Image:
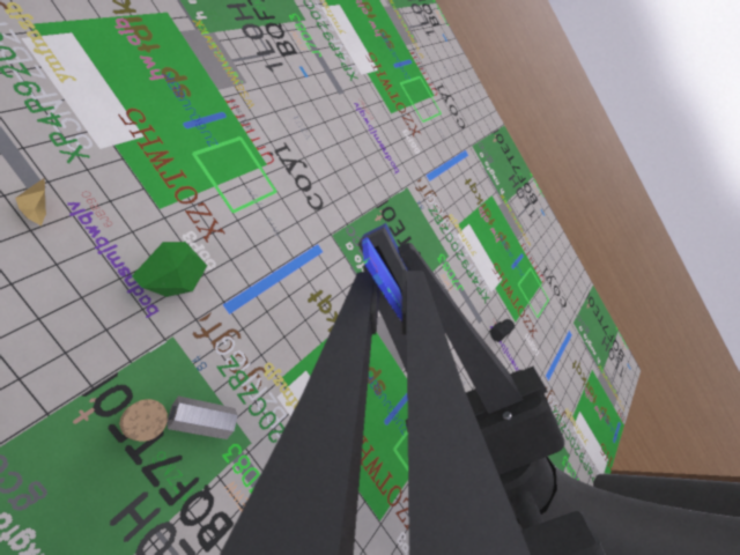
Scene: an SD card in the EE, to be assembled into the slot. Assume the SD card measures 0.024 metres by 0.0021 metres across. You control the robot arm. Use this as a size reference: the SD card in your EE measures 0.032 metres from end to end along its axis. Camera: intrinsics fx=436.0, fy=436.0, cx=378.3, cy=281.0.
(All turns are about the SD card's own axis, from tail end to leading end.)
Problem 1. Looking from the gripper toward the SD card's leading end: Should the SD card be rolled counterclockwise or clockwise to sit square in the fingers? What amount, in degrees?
Clockwise, 29.0°
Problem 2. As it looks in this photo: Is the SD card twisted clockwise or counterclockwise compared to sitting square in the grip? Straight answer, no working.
Counterclockwise
